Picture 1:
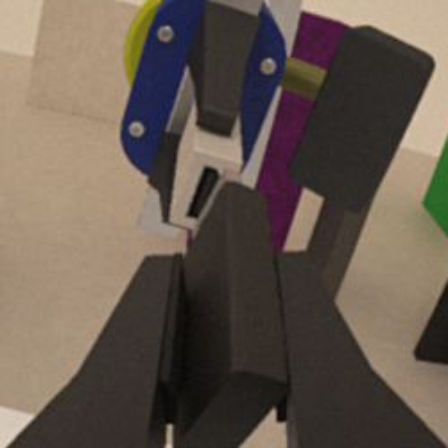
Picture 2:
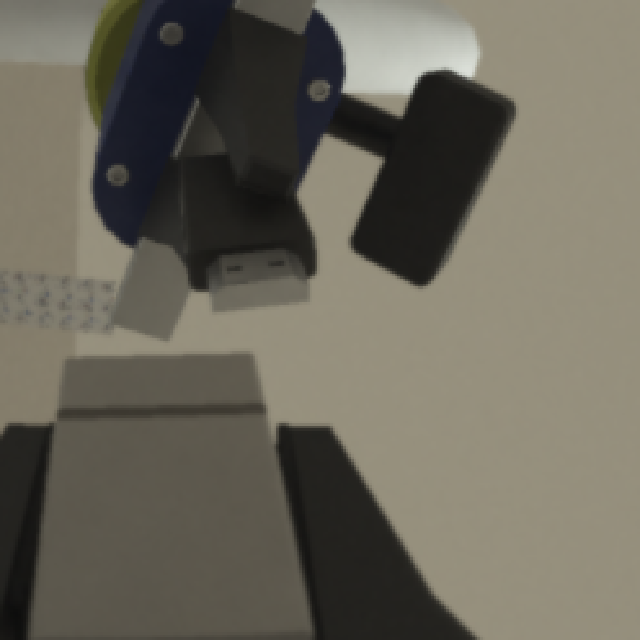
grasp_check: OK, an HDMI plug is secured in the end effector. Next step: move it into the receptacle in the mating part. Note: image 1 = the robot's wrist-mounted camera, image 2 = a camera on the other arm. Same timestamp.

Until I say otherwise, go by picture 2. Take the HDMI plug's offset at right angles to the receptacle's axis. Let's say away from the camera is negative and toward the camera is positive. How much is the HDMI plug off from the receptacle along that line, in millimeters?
-3.3 mm

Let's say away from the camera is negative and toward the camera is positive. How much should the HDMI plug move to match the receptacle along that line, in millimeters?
+3.3 mm

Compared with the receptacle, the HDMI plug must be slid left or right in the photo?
Left
